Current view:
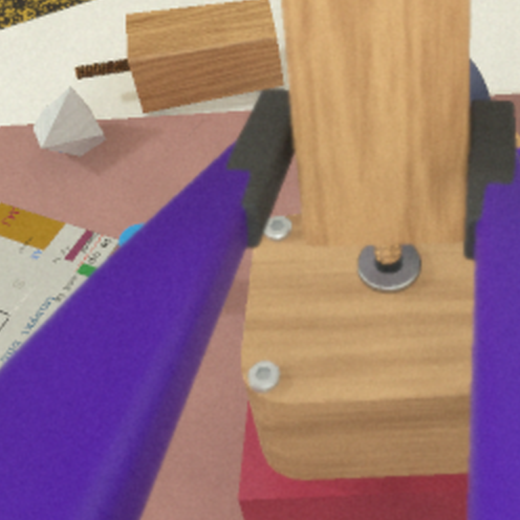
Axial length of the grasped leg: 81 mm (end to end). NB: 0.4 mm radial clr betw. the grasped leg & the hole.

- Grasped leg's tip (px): (388, 252)
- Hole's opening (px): (389, 261)
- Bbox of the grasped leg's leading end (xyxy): [374, 242, 401, 263]
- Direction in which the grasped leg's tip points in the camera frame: [-0.02, 0.72, 0.70]
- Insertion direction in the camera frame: [-0.01, 0.71, 0.70]
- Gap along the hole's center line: 10.3 mm
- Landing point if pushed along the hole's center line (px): (389, 280)
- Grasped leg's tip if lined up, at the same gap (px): (388, 233)

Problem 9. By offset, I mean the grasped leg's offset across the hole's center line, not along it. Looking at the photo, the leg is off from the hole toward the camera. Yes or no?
Yes

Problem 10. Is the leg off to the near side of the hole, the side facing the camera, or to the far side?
near
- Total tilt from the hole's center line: 0 degrees
